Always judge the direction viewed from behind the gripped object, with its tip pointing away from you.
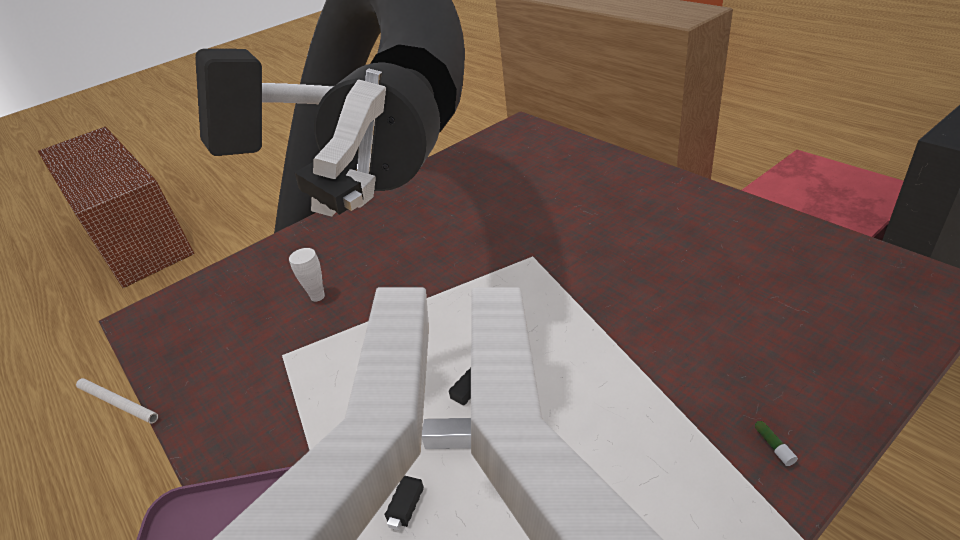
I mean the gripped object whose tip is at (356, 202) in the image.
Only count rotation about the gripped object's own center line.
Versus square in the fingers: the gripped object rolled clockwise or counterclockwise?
Clockwise

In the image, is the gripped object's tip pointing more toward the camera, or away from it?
Toward
